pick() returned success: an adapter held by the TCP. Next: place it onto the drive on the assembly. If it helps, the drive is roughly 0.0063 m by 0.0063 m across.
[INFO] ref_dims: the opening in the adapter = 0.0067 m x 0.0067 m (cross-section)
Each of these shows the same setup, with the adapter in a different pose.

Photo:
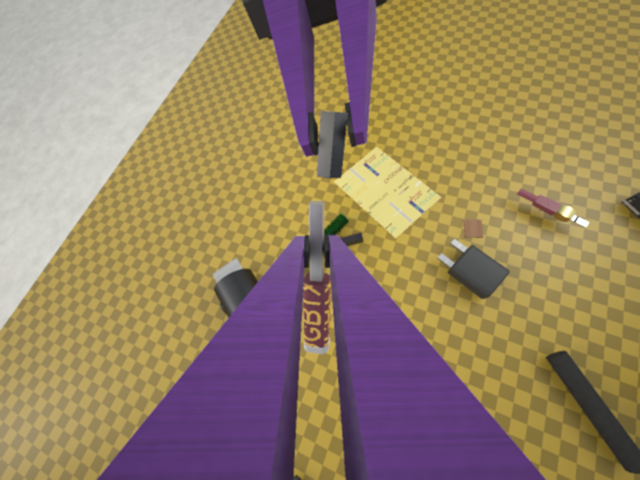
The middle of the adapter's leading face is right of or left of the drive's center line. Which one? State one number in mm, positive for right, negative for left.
5.6
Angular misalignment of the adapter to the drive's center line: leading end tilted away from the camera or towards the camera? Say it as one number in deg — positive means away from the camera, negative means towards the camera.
0
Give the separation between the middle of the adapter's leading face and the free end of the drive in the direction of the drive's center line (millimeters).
11.0

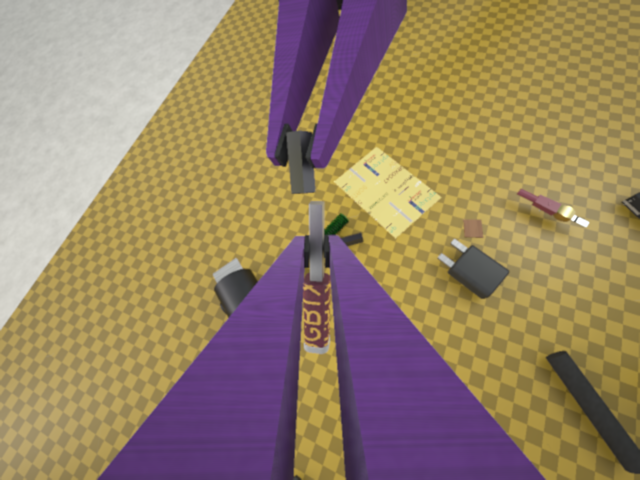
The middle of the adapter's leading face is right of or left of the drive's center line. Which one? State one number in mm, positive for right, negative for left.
-6.4
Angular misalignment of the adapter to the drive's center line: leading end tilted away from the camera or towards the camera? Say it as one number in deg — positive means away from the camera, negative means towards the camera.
-11
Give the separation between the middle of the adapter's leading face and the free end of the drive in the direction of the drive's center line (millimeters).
2.9

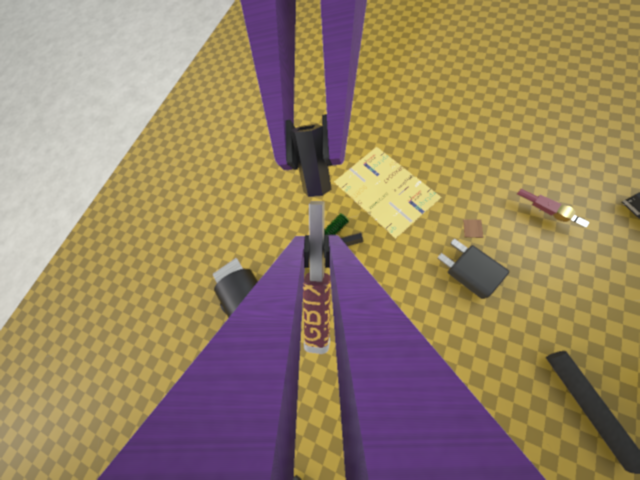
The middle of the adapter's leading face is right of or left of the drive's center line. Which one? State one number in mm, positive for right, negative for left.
0.3
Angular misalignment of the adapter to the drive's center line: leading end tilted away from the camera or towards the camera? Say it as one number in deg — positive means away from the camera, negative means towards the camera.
12
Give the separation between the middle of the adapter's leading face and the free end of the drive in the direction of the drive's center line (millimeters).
5.6

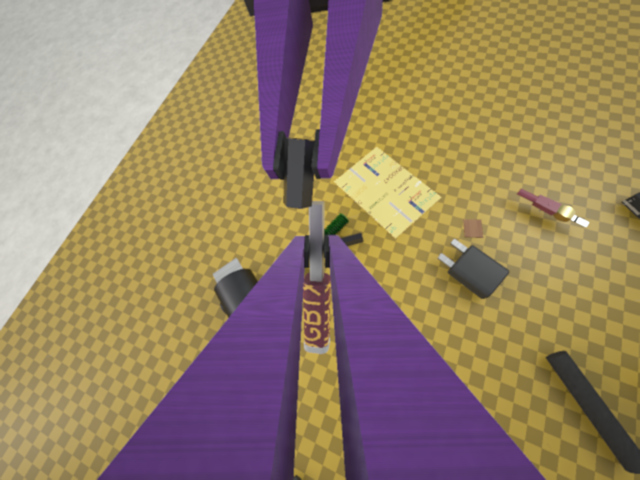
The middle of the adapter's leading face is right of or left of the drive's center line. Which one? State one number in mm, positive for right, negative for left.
-8.8
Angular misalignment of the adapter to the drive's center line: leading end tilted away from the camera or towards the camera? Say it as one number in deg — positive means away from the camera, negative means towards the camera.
0
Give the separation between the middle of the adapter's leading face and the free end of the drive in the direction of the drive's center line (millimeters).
0.6
